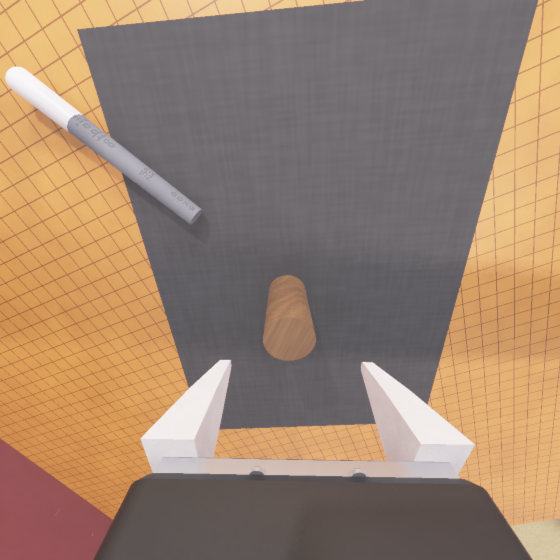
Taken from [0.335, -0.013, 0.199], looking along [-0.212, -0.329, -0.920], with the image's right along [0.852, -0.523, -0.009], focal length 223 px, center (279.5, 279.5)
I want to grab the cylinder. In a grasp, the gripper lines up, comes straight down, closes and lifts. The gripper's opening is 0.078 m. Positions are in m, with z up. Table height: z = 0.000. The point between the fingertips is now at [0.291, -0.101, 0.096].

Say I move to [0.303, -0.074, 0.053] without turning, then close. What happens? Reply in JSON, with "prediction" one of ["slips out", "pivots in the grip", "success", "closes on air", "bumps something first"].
{"prediction": "closes on air"}

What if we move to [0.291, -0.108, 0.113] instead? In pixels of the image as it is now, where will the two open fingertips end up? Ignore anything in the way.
[231, 394] and [376, 397]

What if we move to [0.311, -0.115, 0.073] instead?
[272, 340] and [384, 342]

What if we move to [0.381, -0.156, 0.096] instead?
[407, 363] and [538, 365]

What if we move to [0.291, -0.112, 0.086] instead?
[243, 362] and [362, 364]
